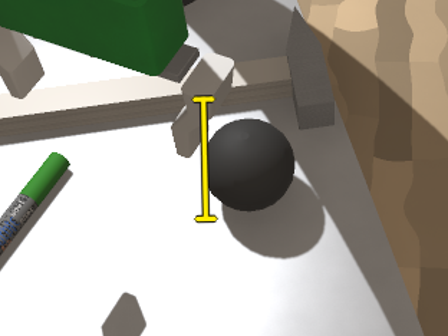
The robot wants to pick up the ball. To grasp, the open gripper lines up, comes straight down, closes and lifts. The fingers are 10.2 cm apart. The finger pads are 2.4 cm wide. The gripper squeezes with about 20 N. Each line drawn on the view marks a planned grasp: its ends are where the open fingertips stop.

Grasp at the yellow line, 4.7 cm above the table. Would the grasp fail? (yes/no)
yes
